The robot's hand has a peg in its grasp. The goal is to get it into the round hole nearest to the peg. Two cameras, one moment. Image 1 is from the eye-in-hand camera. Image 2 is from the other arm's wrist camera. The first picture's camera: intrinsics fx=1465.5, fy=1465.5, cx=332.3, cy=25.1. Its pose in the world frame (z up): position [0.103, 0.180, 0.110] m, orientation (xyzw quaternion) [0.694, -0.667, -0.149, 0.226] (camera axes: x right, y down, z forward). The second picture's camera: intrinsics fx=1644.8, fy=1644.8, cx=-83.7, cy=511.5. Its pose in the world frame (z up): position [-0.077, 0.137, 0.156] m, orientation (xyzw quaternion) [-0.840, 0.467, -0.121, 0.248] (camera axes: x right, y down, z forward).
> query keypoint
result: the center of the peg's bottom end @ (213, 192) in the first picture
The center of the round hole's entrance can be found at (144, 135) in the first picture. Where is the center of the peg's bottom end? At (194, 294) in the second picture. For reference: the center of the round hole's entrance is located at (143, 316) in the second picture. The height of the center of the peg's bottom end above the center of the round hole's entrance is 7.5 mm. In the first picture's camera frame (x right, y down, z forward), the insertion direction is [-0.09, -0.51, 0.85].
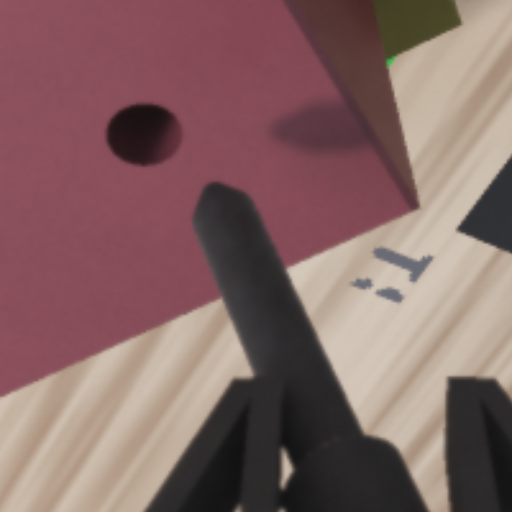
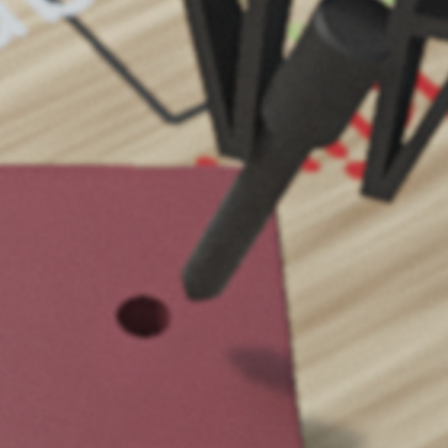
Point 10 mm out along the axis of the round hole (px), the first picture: (142, 210)
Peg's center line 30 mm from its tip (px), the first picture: (339, 476)
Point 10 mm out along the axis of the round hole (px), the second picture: (151, 257)
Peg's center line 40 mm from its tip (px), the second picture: (346, 45)
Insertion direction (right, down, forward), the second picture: [0.03, 0.53, 0.85]
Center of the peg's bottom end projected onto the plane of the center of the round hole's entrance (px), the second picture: (186, 338)
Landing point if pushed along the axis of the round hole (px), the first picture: (211, 137)

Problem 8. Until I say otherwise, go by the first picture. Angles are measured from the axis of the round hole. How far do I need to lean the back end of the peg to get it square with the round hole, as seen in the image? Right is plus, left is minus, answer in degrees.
-13.6°

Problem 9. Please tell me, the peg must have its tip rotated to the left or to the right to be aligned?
To the right.

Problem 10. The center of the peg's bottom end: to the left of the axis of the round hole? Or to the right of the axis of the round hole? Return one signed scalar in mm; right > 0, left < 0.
+5.5

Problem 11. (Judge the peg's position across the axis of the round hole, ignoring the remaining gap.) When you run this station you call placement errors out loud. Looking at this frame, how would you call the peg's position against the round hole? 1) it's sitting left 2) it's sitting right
2

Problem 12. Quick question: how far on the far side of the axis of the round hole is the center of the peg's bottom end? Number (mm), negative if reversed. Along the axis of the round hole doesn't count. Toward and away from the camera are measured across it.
+0.3
